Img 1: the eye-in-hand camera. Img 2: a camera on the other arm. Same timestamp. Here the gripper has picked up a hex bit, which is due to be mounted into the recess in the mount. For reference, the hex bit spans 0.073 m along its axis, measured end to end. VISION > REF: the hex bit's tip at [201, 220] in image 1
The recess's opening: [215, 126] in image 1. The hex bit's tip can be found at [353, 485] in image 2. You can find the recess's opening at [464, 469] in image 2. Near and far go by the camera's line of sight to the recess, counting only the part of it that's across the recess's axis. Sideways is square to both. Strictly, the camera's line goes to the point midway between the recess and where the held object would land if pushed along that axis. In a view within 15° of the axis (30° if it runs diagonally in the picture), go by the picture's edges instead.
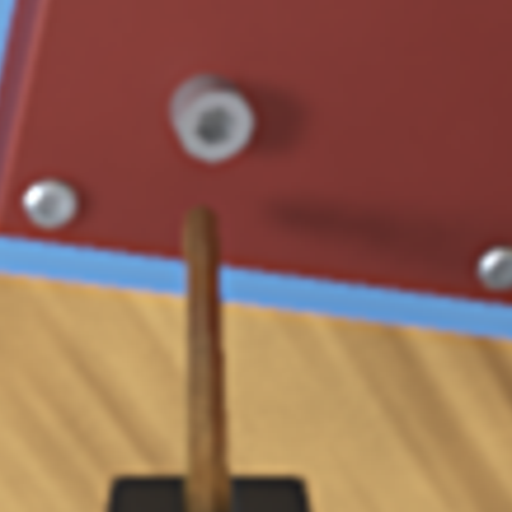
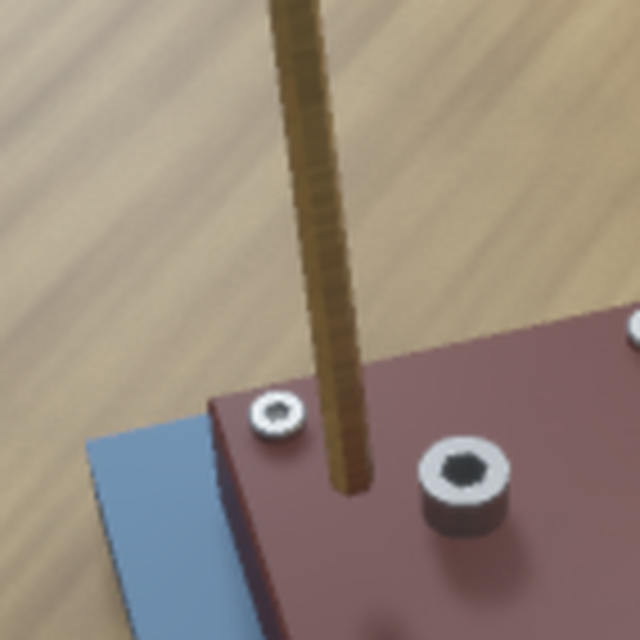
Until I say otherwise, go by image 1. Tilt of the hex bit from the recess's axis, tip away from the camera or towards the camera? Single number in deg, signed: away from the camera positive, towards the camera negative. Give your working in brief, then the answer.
Tip at [201, 220]
50 mm back along its center line: [206, 460]
If it were straight, that would be at [319, 476]
The difference has a component of 56.8 px towards the camera
At about 9.25 px/mm, that's 56.8 / 9.25 = 6.1 mm
Its rear end leans asin(6.1 / 50) = 7° that way, so its tip points away from the camera
=> 7

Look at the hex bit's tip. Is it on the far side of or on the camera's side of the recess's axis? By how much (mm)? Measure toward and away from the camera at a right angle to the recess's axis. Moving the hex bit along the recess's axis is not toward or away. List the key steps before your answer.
Image 1: tip at [201, 220], recess at [215, 126]
Image 2: tip at [353, 485], recess at [464, 469]
Let g be the gap along the axis, d the offset away from image 1's camera, and s the offset to the right in image 1
s ≈ -5.7 mm
In image 1 it looks 8.1 mm out along the axis: 0.45 g + 0.89 d + 0.03 s = 8.1
In image 2 it looks -1.2 mm out along the axis: 0.66 g - 0.61 d - 0.43 s = -1.2
Solving: g = 2.1 mm, d = 8.2 mm
=> far side, 8.2 mm

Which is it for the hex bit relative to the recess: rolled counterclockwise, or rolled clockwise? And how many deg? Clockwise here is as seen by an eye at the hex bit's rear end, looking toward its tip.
Hard to tell from this view: probably between 1° clockwise and 27° counterclockwise. I'd look again from closer, or from another side.
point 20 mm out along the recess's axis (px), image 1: [259, 209]
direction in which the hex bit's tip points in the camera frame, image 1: [0.00, -0.55, 0.84]
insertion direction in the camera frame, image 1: [-0.20, -0.57, 0.79]
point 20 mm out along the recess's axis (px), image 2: [462, 304]
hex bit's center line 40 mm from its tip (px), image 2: [301, 63]
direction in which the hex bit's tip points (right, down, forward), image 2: [0.09, 0.80, 0.60]
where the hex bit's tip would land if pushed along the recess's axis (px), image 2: [354, 501]
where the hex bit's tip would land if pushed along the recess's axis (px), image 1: [197, 211]
